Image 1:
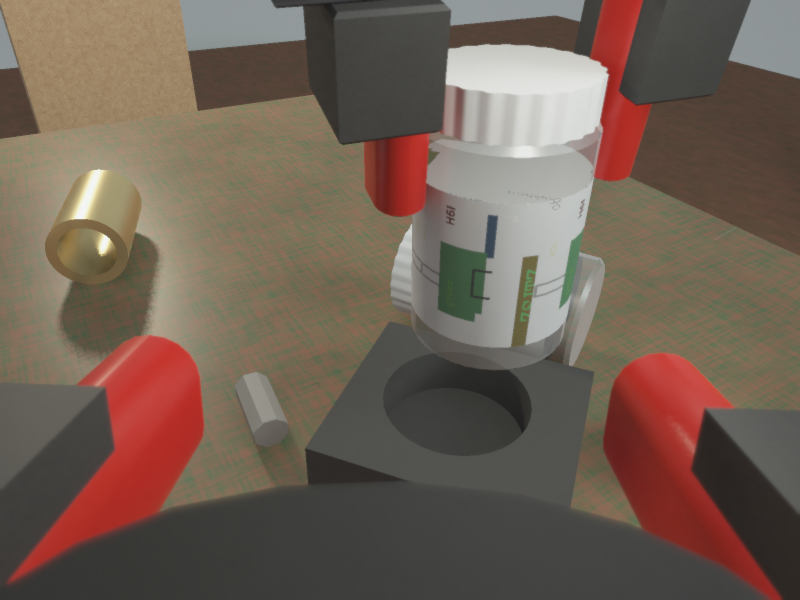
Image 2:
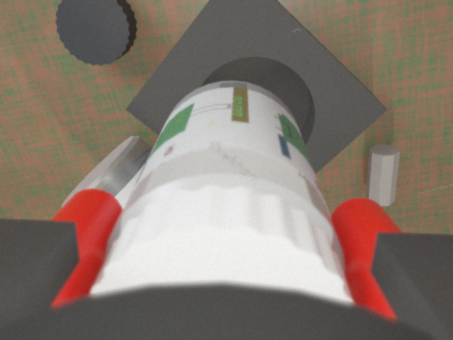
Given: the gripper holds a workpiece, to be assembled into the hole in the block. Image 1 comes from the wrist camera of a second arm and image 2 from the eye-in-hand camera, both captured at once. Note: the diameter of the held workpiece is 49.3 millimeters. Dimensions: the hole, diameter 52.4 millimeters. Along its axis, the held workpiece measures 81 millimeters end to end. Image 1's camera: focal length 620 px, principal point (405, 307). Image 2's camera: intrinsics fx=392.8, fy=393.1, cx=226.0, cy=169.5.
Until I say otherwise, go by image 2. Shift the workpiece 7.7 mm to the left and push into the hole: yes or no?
No. That move goes the wrong way. Move the workpiece 7.7 mm to the right. Then guide it straight in.
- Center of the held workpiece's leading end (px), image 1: (486, 324)
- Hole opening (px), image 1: (457, 398)
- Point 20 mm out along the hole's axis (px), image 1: (461, 355)
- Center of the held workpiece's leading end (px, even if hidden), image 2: (231, 147)
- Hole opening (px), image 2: (253, 118)
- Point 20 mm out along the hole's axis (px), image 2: (252, 136)
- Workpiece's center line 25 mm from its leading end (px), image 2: (229, 180)
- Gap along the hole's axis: 31.2 mm
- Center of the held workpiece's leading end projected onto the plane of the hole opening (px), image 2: (235, 118)
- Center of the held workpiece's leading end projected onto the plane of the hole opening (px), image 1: (476, 394)
